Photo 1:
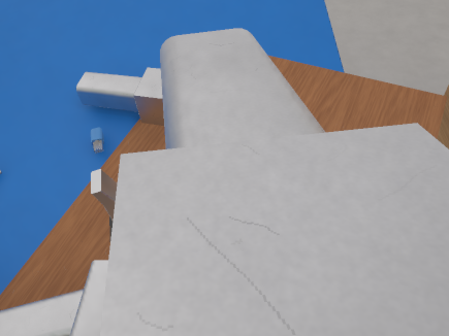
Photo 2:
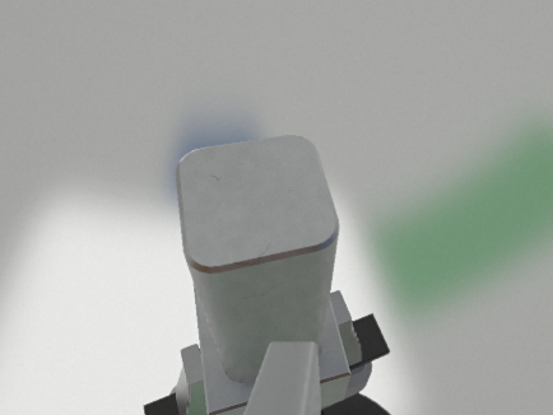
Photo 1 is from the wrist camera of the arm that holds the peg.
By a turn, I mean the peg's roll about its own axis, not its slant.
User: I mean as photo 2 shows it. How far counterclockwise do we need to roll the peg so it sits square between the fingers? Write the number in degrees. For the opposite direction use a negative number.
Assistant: 7
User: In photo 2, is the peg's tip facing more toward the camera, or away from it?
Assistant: toward
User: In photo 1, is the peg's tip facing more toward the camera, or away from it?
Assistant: away
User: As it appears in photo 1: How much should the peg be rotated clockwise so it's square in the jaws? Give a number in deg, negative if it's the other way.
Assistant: 7
